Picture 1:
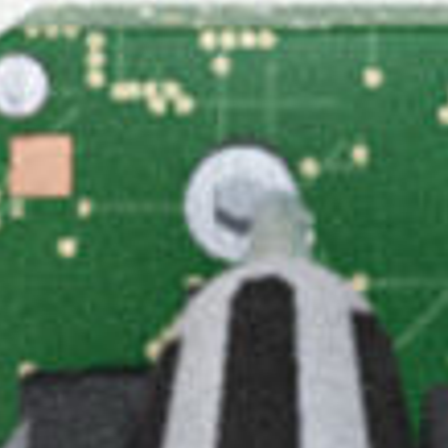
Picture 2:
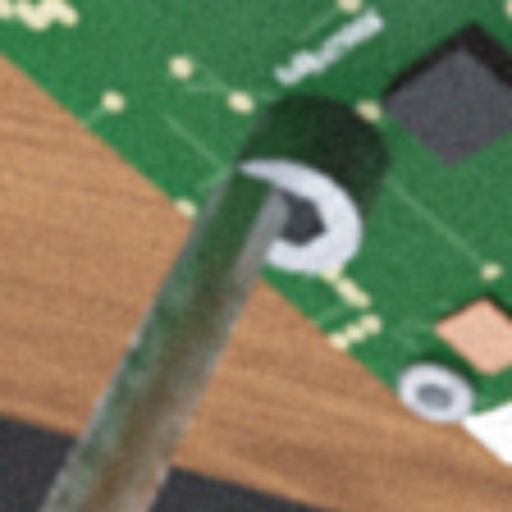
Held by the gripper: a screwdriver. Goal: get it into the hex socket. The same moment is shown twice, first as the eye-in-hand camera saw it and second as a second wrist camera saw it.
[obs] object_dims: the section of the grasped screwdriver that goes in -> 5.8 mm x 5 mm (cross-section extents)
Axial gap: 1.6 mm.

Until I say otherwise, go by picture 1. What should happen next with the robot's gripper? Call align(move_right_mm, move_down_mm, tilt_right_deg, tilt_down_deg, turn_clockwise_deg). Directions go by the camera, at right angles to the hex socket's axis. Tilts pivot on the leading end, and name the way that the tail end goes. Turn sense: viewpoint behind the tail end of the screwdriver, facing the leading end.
align(-3.6, -0.8, 0, 0, 0)
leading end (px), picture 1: (277,216)
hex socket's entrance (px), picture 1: (241,204)
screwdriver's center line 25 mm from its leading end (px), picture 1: (278,289)
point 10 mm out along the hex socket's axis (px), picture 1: (238,229)
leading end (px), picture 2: (252,195)
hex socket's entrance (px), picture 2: (288,217)
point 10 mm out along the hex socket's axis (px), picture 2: (243,311)
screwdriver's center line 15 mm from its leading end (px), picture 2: (179,341)
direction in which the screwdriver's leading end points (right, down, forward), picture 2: [0.43, -0.64, 0.64]
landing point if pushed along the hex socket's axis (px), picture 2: (259,181)
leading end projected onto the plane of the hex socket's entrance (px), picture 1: (277,213)

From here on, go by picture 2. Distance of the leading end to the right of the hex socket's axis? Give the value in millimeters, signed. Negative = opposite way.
-3.0

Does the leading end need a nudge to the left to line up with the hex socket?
no
